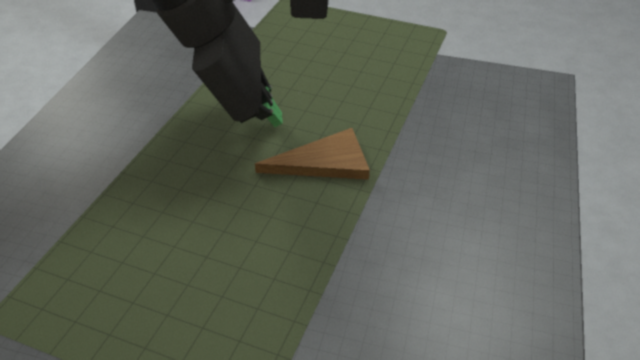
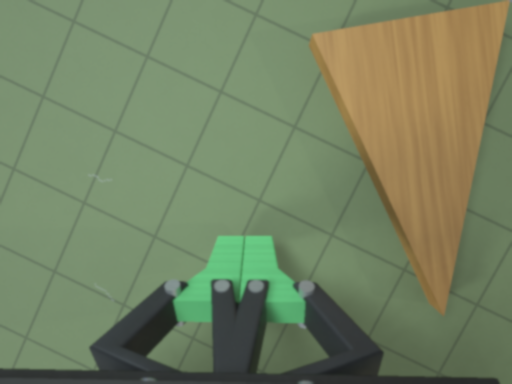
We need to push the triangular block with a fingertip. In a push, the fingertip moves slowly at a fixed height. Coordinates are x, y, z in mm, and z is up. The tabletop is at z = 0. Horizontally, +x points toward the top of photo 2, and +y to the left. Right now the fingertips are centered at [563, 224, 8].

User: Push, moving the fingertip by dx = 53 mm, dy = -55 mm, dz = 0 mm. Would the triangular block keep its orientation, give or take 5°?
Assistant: No
